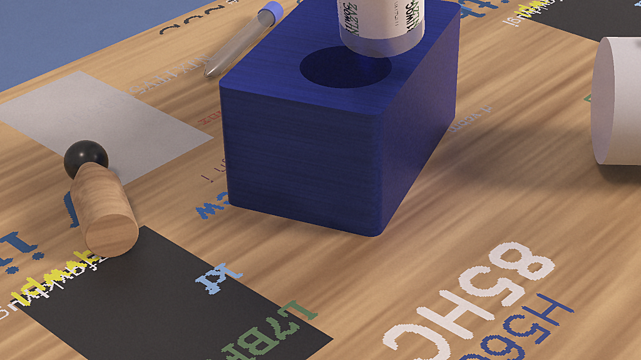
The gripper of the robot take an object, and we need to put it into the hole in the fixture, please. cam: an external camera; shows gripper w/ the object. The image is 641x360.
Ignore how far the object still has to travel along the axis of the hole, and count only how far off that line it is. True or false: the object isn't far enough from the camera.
False
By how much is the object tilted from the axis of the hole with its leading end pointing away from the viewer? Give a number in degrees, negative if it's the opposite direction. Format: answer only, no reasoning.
13
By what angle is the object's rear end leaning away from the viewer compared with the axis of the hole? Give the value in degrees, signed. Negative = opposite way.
-13
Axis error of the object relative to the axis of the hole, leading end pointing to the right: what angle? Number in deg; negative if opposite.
3
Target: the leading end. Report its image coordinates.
(382, 33)
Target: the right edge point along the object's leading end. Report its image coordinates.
(419, 32)
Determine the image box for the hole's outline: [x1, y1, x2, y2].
[299, 45, 391, 88]
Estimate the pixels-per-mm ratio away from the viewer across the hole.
1.2
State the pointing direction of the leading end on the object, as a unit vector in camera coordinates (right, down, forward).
[0.08, 0.69, 0.72]
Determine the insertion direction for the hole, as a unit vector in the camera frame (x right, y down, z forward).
[0.02, 0.83, 0.55]
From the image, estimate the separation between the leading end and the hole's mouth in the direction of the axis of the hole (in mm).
8 mm
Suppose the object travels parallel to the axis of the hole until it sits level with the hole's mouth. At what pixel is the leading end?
(382, 51)
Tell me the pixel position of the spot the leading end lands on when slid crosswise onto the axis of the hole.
(345, 48)
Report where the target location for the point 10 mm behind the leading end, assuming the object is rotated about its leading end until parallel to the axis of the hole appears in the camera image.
(382, 10)
